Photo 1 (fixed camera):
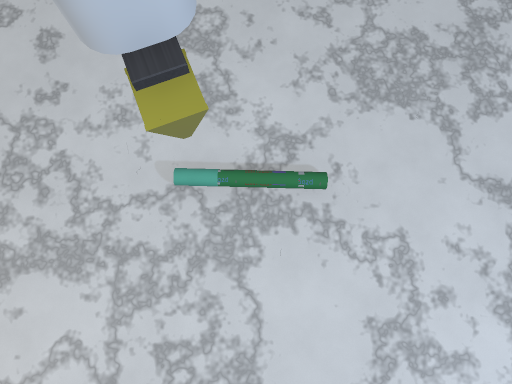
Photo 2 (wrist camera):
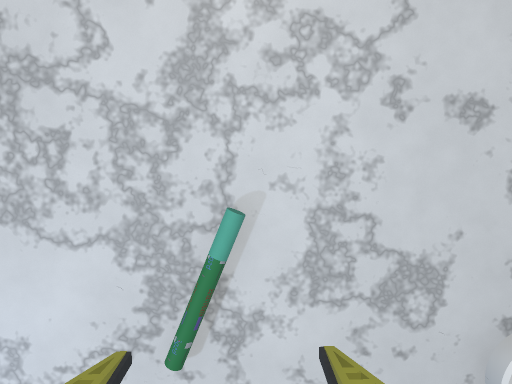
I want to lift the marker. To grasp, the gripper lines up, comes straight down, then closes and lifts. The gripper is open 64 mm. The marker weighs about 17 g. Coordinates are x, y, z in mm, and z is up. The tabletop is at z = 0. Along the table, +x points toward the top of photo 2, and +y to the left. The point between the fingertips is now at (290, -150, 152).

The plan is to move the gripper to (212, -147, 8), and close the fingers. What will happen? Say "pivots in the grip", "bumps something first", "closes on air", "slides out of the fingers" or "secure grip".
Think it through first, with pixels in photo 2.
Open fingertips: (199, 335) and (275, 333)
Their height above the table: 8 mm
Way in: a finger hits the marker at (191, 337).
Answer: bumps something first
